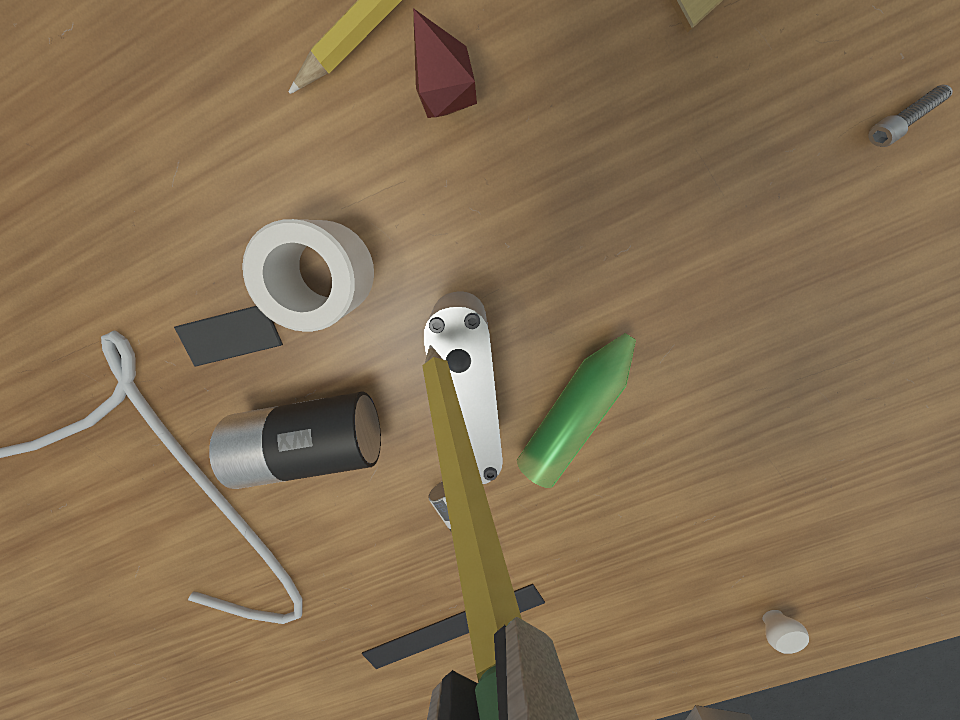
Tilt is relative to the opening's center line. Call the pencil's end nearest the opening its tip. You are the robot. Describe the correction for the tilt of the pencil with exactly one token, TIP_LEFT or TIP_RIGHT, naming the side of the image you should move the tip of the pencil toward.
TIP_RIGHT
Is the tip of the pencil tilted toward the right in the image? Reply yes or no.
no
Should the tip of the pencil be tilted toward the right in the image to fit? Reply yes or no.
yes
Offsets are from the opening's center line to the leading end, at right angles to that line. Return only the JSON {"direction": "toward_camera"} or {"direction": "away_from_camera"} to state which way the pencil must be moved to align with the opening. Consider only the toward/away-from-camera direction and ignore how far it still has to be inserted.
{"direction": "away_from_camera"}
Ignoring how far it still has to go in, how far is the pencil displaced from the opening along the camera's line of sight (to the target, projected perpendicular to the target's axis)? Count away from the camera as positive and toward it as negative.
-5 mm
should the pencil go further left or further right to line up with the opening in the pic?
further right
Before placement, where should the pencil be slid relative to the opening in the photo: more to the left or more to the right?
It should be slid more to the right.
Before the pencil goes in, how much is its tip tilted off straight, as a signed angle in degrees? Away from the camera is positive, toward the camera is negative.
-9°
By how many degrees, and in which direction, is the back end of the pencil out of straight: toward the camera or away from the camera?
9°, away from the camera
